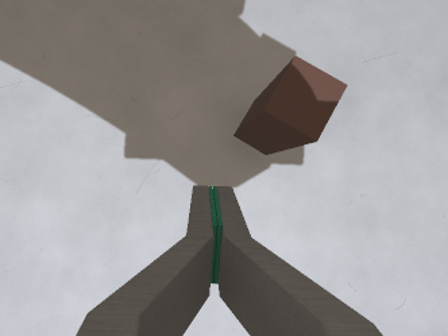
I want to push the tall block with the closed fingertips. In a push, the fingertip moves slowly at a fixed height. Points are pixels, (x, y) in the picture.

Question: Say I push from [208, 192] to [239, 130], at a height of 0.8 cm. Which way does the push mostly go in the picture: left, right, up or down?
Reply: up

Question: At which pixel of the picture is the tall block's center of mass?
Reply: [277, 116]

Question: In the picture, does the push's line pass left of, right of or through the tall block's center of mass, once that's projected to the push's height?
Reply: Left of it

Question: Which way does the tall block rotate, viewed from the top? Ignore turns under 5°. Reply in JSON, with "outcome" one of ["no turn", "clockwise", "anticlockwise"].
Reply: {"outcome": "clockwise"}
